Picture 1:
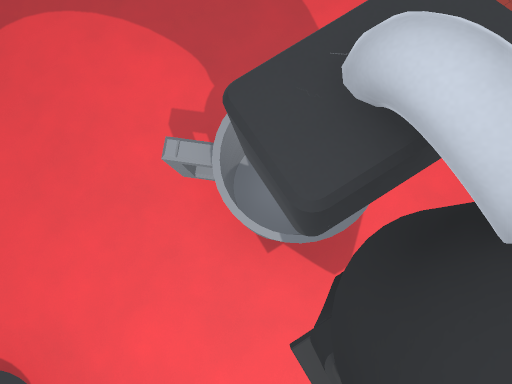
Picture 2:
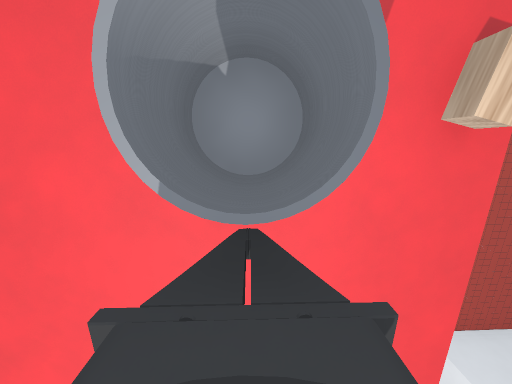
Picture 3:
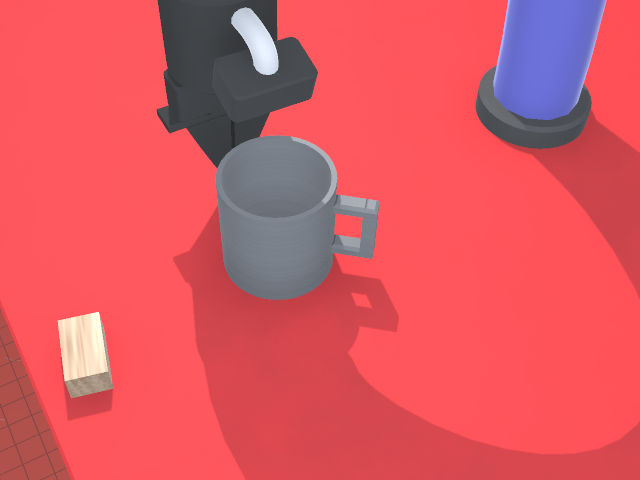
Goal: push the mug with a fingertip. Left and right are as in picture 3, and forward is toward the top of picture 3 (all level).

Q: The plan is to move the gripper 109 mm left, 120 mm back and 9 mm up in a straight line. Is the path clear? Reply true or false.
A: true
